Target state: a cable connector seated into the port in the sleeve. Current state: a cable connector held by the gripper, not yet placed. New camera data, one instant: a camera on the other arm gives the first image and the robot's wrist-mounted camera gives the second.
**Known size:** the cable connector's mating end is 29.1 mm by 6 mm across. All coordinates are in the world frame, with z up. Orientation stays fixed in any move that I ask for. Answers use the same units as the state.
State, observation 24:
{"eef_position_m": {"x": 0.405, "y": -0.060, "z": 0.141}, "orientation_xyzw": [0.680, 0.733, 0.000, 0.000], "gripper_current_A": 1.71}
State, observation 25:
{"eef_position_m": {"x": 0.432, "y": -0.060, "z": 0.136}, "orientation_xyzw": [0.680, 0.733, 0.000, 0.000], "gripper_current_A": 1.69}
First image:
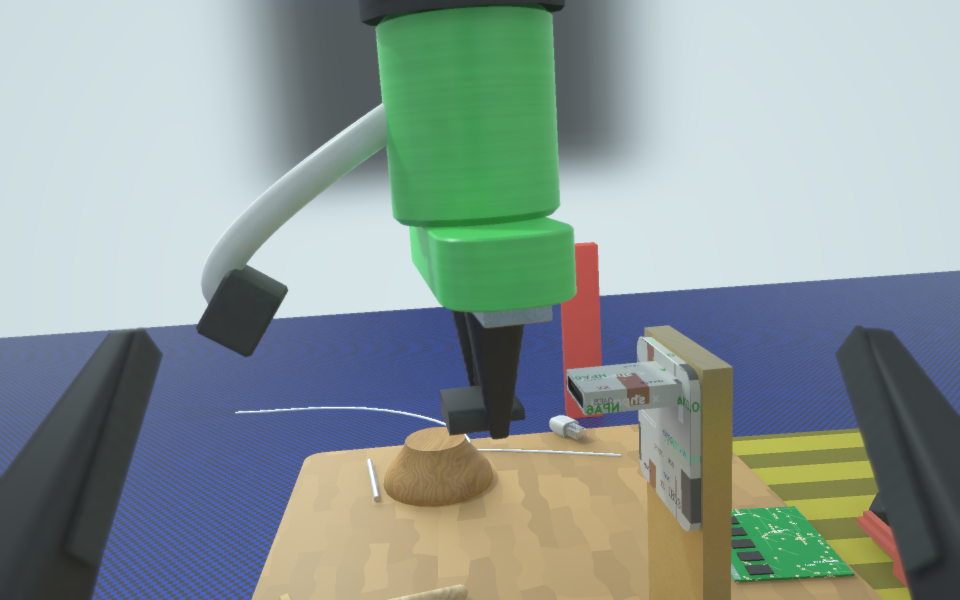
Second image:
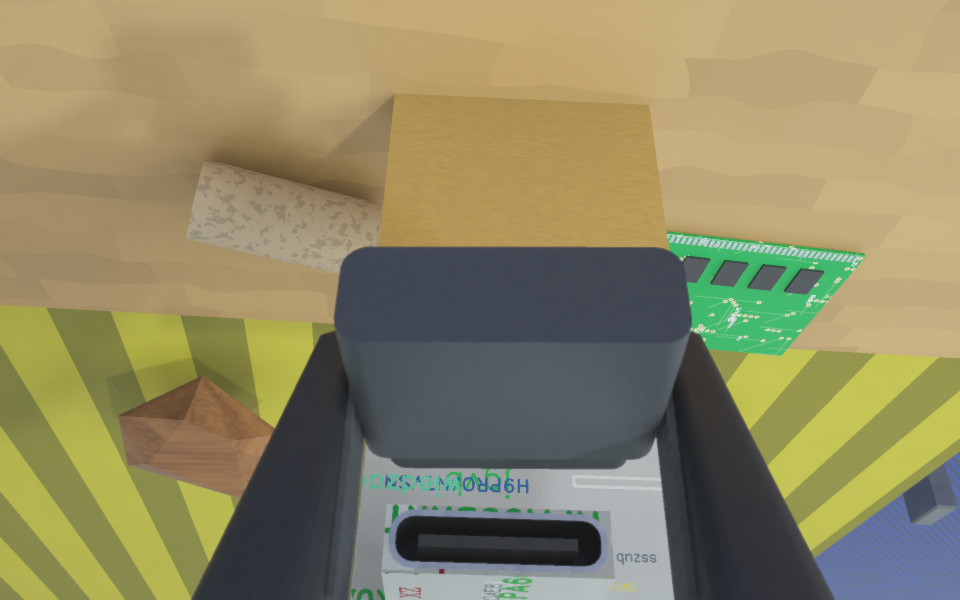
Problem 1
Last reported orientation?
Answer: [0.680, 0.733, 0.000, 0.000]
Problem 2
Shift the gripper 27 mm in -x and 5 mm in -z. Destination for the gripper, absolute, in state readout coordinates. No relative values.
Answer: {"x": 0.405, "y": -0.060, "z": 0.131}
